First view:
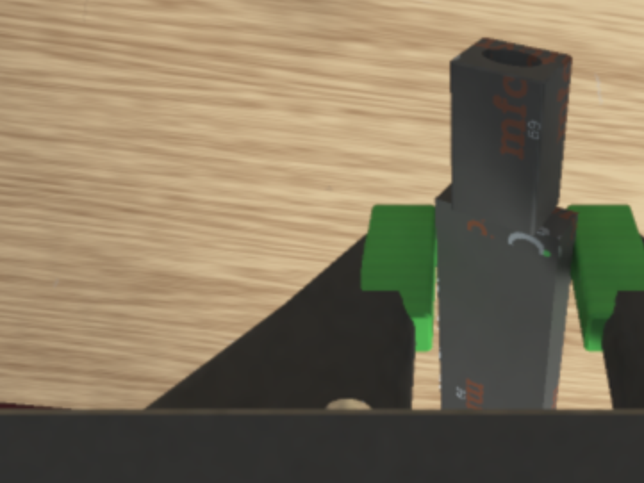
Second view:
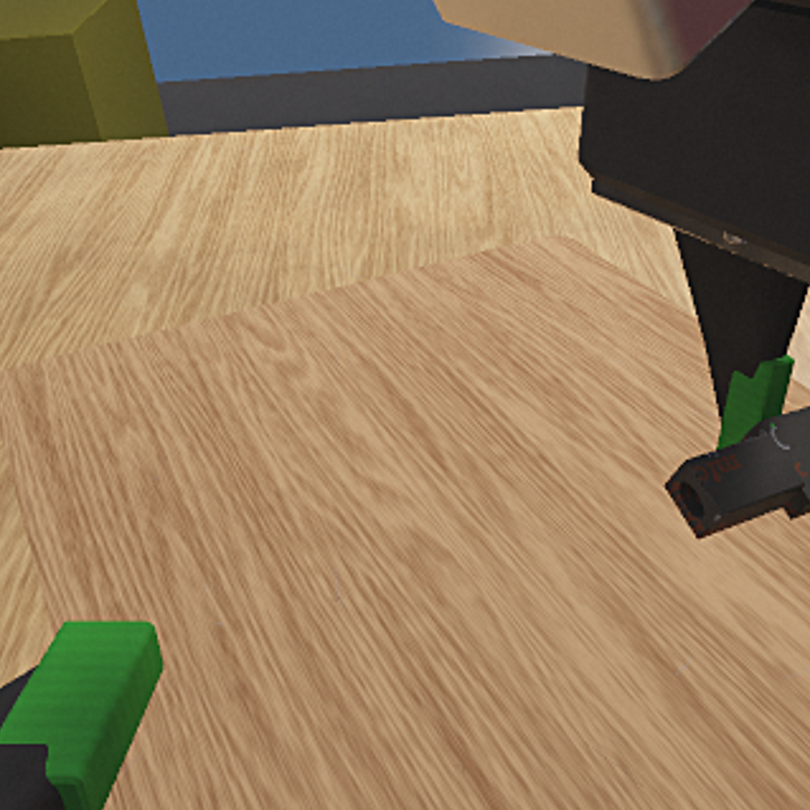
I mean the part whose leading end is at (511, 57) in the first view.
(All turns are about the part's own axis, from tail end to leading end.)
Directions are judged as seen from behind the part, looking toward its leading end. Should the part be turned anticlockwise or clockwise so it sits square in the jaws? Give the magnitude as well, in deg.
29 degrees clockwise
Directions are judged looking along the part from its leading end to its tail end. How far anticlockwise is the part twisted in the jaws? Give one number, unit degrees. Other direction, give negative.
-29
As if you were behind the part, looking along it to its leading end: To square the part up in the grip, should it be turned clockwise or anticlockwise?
clockwise
